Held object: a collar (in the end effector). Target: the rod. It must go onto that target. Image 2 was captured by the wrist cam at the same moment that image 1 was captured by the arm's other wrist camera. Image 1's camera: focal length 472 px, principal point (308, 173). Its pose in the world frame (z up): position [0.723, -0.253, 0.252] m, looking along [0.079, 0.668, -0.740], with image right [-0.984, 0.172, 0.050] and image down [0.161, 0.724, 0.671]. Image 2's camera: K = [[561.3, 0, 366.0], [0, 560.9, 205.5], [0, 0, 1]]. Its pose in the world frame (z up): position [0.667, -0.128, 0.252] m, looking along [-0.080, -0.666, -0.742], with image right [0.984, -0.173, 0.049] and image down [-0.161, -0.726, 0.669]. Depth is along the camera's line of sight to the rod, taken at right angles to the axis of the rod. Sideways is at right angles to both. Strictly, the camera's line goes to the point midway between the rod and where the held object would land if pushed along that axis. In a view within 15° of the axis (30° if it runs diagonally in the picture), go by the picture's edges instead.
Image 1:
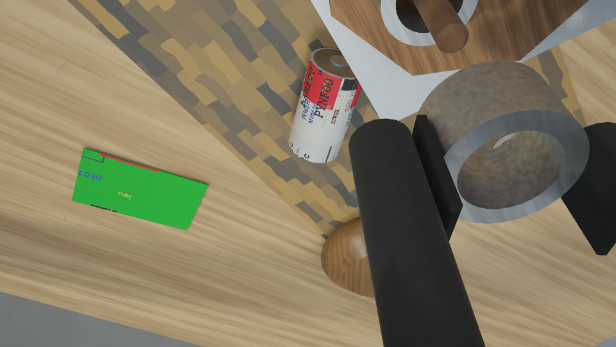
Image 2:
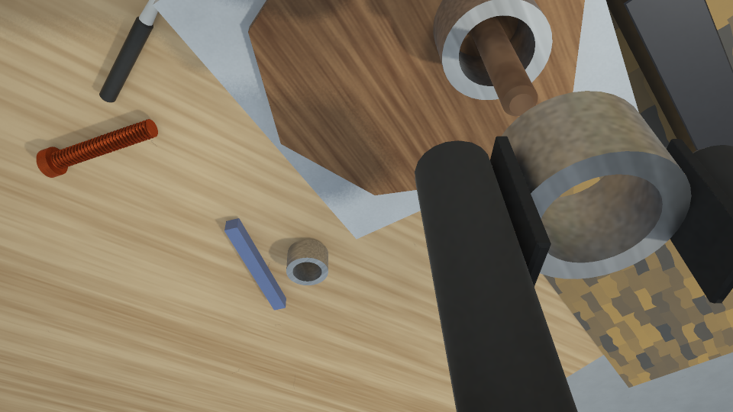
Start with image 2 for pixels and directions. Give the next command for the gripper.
It's lined up and straight, so slide it straight on.
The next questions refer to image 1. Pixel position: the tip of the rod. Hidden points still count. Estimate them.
(454, 41)
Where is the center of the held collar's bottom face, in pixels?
(480, 119)
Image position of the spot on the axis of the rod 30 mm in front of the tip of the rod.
(499, 116)
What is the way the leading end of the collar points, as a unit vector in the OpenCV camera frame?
[-0.05, -0.67, 0.74]
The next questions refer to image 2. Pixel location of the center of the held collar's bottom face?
(565, 157)
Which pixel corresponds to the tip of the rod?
(521, 104)
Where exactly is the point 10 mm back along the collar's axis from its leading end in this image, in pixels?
(585, 195)
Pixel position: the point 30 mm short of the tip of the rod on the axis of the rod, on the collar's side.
(566, 198)
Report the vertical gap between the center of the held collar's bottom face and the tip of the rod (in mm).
24.4
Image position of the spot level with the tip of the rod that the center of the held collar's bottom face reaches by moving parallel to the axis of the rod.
(528, 85)
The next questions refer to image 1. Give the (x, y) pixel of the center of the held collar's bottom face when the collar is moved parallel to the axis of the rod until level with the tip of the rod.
(447, 58)
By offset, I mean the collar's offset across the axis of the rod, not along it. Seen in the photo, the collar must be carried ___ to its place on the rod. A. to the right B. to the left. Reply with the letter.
A
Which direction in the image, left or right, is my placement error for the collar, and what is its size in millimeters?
Left, 3.2 mm
